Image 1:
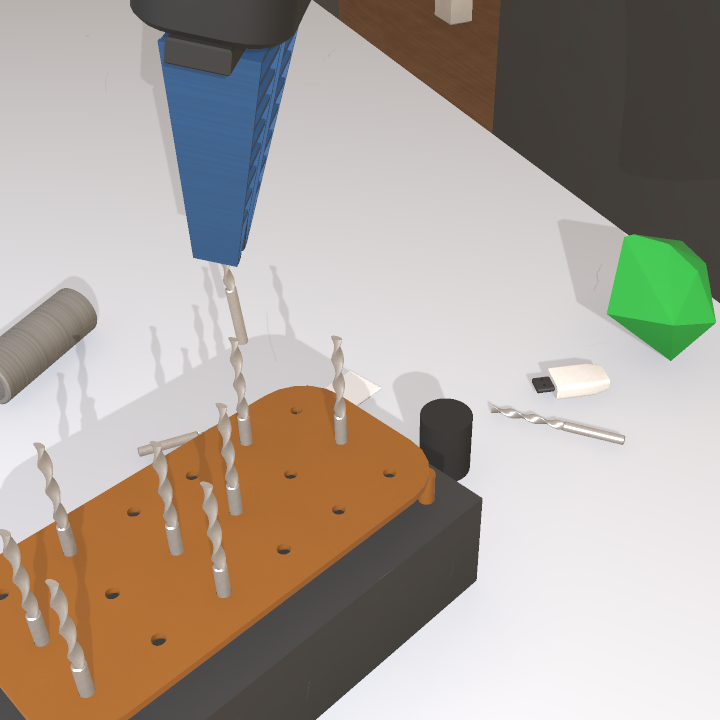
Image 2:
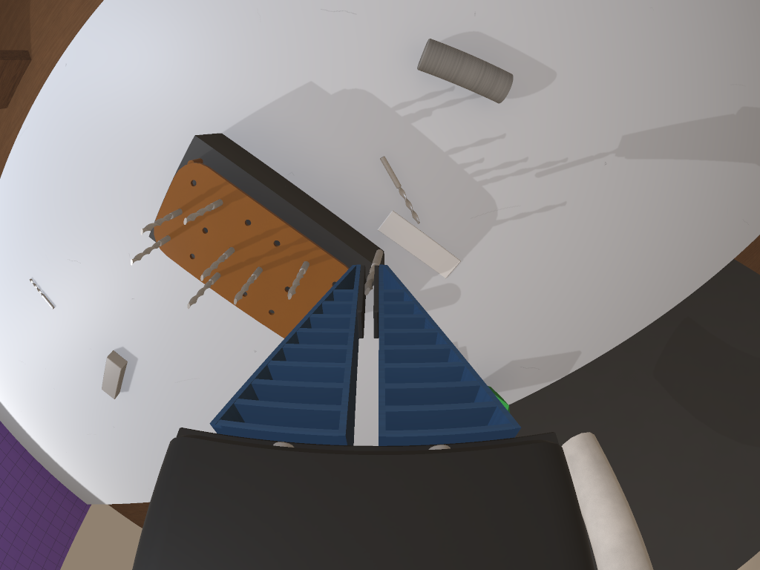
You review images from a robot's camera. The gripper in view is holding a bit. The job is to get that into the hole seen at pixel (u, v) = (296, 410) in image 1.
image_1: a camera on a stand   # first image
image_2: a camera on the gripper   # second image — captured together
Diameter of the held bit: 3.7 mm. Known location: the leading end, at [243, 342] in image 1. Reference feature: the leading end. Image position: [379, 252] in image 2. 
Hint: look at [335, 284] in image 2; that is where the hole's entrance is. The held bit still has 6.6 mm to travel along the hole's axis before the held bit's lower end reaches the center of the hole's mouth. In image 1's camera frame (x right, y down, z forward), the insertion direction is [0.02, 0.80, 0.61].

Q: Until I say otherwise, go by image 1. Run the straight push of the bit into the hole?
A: Not yet. Tilt the bit's back end 4.7° to the right and 4.2° away from the viewer, pivoting on its leading end. Move the bit 15.1 mm to the right and 30.3 mm toward the viewer. Then slide it straight in.
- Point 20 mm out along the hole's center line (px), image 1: [292, 359]
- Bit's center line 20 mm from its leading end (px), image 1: [232, 295]
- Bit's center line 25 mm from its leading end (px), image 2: [374, 268]
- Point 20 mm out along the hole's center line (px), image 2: [330, 301]
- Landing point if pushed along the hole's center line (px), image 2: [379, 248]
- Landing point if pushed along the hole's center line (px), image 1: [244, 357]
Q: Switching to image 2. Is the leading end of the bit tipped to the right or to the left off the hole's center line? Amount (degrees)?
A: 5.8° right
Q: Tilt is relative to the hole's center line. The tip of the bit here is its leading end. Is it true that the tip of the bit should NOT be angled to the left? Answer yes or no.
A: no
